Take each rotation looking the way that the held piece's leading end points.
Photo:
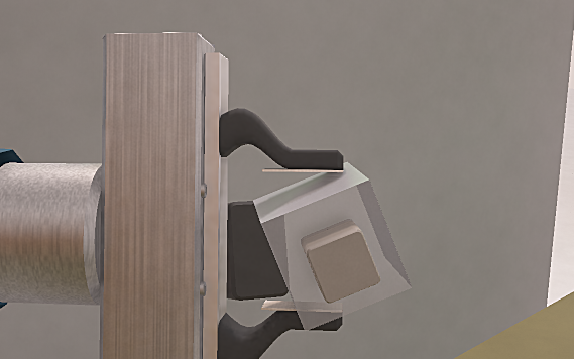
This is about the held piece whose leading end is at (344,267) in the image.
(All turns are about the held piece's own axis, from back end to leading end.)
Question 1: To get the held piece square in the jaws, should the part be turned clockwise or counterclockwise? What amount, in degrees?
counterclockwise, 22.7 degrees

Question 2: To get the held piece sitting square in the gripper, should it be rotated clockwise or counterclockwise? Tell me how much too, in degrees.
counterclockwise, 22.7 degrees
